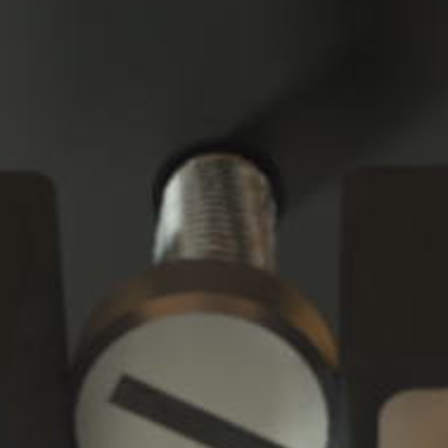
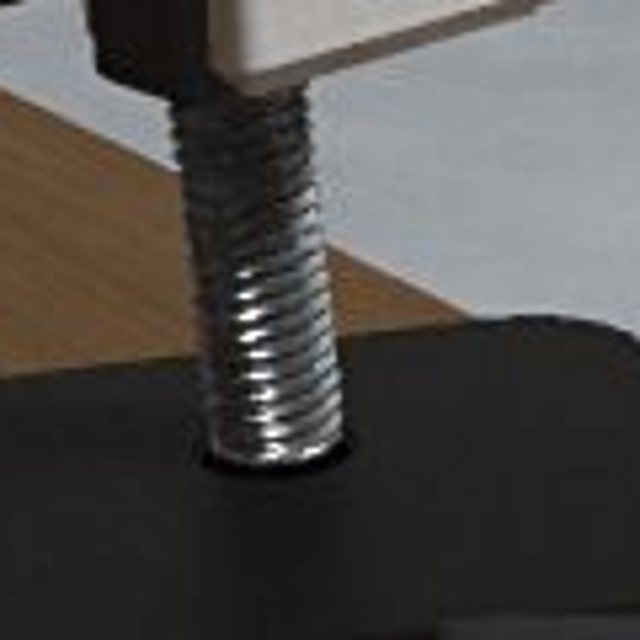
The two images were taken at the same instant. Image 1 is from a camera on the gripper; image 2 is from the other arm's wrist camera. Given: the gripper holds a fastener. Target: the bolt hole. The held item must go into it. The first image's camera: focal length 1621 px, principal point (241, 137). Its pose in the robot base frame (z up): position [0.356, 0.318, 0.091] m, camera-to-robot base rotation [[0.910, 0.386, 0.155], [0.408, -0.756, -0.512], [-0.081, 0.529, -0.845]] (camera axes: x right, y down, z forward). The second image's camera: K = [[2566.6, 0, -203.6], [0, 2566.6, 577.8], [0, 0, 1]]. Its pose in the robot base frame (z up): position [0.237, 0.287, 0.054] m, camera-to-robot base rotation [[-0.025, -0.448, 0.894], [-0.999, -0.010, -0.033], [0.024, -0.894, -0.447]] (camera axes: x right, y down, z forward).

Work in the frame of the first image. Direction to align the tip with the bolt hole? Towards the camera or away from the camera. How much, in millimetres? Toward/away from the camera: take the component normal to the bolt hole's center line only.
Towards, 0.1 mm
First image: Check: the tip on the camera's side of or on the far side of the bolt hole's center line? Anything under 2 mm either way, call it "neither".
neither
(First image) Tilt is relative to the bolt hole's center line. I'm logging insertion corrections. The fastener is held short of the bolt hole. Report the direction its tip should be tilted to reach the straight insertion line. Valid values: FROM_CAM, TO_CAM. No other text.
TO_CAM
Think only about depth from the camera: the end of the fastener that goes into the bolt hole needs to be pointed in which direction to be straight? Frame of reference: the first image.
Toward the camera
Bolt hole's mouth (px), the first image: (219, 198)
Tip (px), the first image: (218, 202)
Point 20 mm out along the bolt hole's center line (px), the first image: (211, 342)
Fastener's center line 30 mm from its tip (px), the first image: (202, 411)
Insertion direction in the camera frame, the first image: [0.01, -0.41, 0.91]
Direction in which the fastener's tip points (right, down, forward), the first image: [0.02, -0.34, 0.94]
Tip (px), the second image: (276, 438)
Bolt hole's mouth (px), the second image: (274, 445)
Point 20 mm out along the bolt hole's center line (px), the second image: (256, 116)
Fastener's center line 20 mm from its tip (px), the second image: (239, 115)
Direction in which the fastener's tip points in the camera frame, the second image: [0.19, 0.86, 0.47]
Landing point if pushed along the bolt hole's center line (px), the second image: (276, 444)
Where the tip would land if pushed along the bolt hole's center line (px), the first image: (219, 200)
